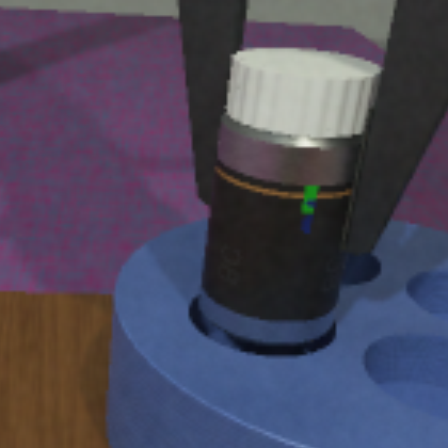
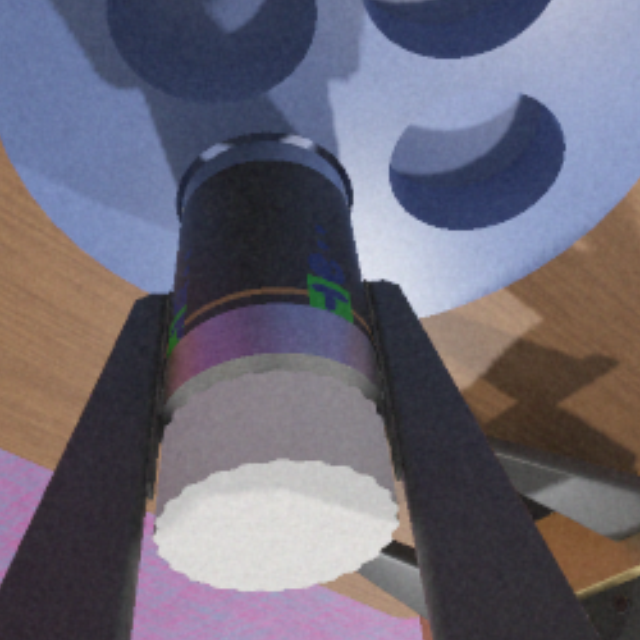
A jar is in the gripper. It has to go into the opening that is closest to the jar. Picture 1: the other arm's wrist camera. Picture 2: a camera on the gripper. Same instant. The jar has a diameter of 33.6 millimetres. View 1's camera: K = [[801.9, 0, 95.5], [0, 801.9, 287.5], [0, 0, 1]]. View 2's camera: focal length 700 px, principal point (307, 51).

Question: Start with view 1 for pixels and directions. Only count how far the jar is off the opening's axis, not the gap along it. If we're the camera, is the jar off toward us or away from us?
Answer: away from us

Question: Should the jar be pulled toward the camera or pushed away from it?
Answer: pulled

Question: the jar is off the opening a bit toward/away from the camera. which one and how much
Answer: away, 1.1 mm
